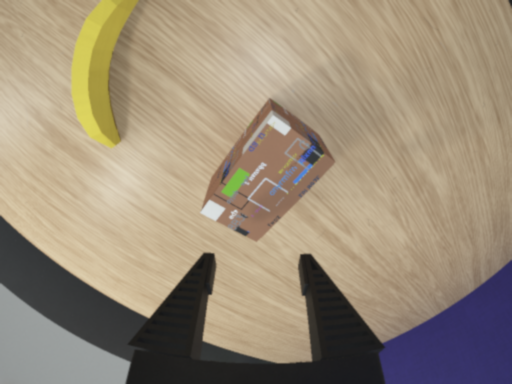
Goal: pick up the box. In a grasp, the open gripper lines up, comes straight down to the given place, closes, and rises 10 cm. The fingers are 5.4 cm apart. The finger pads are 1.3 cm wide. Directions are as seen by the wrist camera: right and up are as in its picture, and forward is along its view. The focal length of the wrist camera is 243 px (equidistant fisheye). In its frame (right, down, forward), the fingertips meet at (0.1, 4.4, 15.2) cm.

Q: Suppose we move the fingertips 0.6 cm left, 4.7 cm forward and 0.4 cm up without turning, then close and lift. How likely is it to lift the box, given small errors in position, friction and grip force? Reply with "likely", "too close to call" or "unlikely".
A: unlikely

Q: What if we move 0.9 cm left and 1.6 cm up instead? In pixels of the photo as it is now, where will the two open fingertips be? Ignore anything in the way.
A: (201, 234) and (285, 235)

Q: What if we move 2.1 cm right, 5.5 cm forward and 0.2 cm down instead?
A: (249, 244) and (311, 243)

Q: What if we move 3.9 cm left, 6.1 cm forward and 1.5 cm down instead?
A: (185, 255) and (243, 257)

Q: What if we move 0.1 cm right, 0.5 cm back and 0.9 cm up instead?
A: (215, 248) and (301, 249)

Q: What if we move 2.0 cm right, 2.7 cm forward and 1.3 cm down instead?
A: (247, 265) and (317, 264)

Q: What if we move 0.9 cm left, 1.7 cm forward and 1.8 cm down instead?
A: (208, 275) and (281, 277)

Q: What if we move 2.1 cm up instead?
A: (214, 227) and (299, 228)
